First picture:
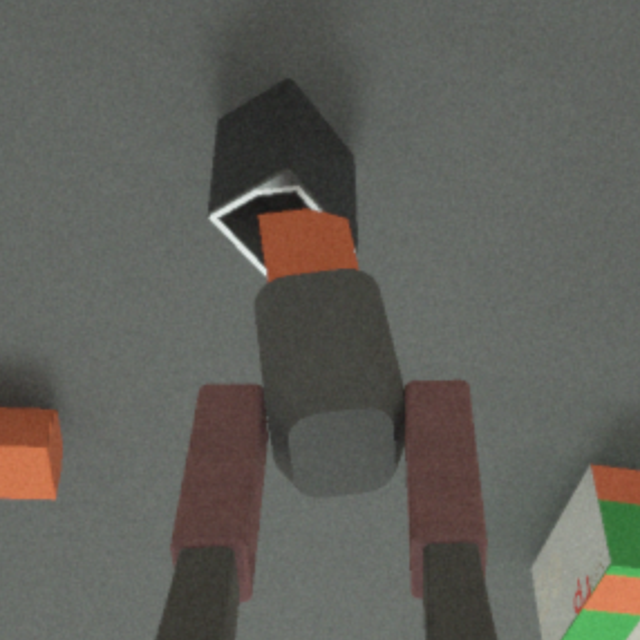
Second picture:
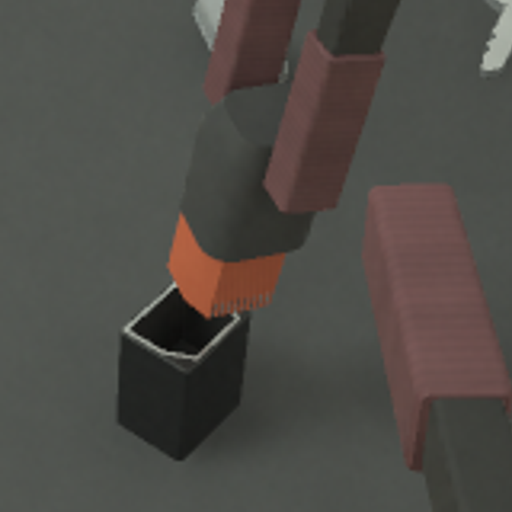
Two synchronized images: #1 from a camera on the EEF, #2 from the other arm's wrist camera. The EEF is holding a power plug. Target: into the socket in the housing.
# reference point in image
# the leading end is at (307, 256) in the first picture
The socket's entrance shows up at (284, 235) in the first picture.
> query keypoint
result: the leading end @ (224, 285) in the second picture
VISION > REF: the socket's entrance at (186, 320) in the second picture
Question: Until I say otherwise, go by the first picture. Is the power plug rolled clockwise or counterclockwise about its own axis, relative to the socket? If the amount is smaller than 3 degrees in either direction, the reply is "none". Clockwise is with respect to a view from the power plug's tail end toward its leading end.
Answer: clockwise
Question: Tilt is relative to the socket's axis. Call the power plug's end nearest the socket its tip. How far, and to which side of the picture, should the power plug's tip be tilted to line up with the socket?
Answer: 6° to the right
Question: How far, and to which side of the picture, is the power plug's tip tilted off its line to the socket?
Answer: 6° to the left
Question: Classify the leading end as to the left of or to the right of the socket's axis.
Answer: right
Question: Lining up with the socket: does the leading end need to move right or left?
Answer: left
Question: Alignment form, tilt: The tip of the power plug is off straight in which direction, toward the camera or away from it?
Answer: The tip is off straight by 5° away from the camera.
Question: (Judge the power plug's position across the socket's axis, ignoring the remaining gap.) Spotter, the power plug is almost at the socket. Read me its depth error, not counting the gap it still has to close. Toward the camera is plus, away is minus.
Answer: +5 mm
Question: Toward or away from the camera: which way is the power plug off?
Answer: Toward the camera
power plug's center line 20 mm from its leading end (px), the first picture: (322, 338)
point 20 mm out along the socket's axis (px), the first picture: (281, 318)
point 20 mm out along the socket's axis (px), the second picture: (192, 243)
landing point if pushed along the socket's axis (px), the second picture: (219, 329)
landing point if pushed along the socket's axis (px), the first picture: (307, 209)
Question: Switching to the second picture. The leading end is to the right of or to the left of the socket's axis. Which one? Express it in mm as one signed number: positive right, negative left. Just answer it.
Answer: 6
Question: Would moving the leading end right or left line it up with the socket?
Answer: left
